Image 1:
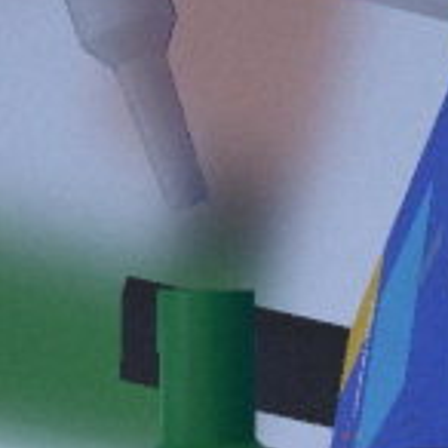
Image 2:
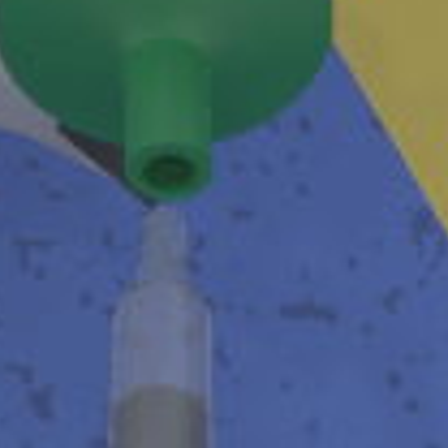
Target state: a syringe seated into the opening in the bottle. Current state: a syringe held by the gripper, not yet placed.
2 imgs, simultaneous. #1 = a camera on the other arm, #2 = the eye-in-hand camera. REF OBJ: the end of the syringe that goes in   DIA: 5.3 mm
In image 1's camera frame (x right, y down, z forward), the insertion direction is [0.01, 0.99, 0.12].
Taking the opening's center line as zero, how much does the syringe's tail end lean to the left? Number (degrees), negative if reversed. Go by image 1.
18

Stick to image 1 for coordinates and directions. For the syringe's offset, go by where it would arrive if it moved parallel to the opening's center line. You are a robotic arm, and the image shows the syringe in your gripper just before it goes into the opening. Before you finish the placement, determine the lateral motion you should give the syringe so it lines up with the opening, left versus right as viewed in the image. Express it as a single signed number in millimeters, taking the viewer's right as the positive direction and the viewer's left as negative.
+1.5 mm

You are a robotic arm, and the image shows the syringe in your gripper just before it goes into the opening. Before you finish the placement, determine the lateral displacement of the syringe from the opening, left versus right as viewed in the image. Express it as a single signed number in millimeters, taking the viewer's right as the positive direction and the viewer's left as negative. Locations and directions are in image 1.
-1.5 mm

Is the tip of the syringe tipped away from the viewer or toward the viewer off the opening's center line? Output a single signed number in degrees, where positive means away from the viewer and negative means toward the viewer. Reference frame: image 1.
5

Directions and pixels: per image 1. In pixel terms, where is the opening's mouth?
(206, 290)

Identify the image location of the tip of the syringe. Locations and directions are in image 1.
(189, 206)

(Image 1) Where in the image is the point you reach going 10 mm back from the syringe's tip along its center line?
(155, 107)

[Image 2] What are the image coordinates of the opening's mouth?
(169, 173)

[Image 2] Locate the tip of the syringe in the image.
(164, 223)

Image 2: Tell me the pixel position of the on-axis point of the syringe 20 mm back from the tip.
(162, 335)

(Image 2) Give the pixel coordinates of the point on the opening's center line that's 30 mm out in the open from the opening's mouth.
(178, 401)

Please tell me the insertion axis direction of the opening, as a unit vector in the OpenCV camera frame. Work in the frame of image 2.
[-0.05, -0.92, 0.40]

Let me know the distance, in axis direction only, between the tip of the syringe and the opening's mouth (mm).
8.3

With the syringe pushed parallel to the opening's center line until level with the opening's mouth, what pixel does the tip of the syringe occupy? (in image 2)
(162, 163)

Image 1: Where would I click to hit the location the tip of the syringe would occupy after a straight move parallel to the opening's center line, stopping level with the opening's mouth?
(191, 290)

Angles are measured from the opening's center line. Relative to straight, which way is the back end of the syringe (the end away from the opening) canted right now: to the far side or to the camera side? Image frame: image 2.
Camera side

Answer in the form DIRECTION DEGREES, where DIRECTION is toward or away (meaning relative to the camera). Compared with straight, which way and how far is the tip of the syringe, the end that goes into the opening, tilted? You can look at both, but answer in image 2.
away 19
